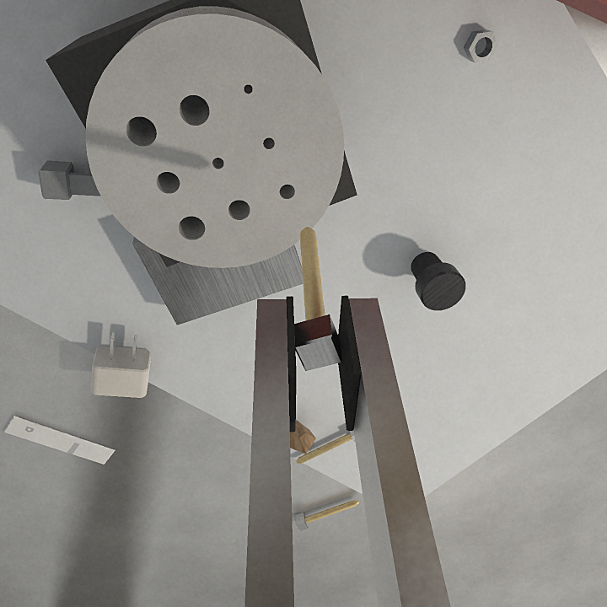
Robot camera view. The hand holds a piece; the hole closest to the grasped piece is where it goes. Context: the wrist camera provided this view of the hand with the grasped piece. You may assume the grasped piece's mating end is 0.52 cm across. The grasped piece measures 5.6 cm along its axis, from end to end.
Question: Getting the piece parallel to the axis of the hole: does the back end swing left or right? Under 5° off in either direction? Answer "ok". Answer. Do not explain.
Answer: Right

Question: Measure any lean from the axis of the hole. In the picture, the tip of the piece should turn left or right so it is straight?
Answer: left

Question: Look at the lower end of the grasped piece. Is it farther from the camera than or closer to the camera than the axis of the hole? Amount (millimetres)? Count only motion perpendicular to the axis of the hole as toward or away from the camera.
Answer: Farther, 2 mm

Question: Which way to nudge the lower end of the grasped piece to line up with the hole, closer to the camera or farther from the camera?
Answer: Closer

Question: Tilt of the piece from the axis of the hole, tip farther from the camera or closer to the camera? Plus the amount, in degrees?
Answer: Closer, 4.0°

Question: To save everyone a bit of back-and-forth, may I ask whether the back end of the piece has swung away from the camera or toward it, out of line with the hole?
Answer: Away

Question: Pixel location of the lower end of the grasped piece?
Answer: (307, 229)

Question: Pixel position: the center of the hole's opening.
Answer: (287, 191)

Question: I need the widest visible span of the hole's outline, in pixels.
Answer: 16 px

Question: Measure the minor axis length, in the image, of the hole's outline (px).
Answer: 14 px

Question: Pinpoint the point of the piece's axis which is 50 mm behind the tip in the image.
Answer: (317, 337)

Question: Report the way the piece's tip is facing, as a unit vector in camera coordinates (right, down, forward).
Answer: [-0.04, -0.64, 0.76]

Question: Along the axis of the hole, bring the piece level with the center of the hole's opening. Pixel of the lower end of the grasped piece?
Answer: (295, 195)
